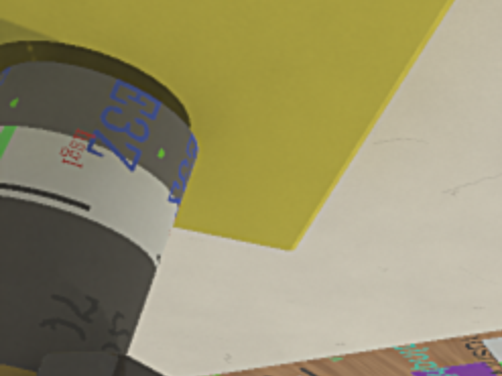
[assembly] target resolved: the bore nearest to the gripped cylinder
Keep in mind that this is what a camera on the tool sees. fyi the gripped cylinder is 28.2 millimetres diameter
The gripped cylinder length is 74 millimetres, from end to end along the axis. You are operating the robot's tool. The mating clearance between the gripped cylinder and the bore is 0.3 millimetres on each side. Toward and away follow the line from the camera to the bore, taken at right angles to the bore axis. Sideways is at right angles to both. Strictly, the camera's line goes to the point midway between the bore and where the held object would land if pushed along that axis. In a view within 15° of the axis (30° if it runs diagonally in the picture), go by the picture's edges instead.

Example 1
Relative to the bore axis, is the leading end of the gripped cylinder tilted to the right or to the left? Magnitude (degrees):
Right, 6°
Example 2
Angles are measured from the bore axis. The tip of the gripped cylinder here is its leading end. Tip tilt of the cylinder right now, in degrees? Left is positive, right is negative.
-6°
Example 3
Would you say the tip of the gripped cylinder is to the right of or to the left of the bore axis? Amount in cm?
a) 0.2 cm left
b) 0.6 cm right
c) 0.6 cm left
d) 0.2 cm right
d
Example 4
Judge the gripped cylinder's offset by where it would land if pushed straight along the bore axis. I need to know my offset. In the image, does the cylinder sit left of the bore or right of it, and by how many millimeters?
Right of it, 2 mm
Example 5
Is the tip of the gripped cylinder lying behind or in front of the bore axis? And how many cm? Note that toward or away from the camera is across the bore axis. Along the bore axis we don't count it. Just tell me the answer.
Behind, 0.1 cm
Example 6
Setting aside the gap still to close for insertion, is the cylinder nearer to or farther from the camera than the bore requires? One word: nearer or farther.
farther
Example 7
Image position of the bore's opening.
[91, 104]
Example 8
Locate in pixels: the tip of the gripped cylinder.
[104, 123]
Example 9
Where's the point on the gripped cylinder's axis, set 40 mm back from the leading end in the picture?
[12, 331]
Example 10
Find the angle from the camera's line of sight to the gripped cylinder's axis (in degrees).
58°
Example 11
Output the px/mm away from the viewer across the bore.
3.4
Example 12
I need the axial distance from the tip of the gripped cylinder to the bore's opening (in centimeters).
0.2 cm
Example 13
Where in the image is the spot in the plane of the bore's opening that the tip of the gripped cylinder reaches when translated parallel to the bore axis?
[106, 112]
